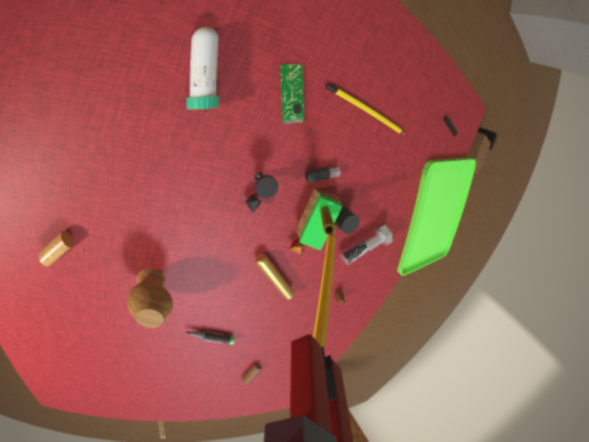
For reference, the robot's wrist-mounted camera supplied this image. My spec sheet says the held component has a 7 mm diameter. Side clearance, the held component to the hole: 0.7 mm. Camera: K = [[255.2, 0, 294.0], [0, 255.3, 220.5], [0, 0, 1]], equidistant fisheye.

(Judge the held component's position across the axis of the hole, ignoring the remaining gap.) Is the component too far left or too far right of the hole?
right
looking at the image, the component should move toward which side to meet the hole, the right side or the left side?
the left side
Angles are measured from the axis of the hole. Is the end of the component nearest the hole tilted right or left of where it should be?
right
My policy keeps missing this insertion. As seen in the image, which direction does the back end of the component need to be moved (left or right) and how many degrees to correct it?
Right, 9 degrees
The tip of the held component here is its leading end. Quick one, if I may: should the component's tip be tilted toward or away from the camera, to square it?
Away
